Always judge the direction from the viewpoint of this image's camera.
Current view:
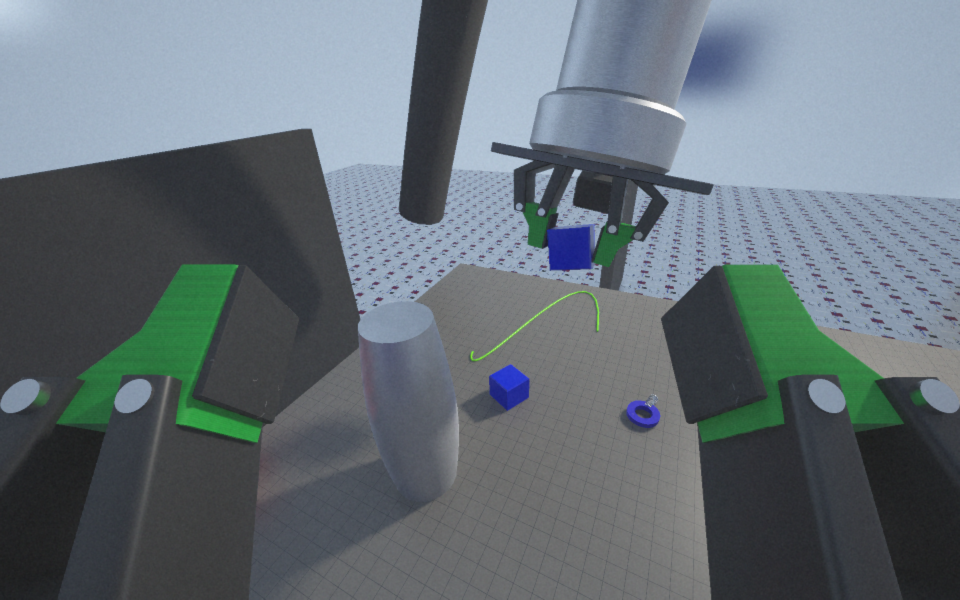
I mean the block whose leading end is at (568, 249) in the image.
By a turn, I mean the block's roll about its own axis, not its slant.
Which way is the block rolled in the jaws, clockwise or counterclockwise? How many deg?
18 deg counterclockwise
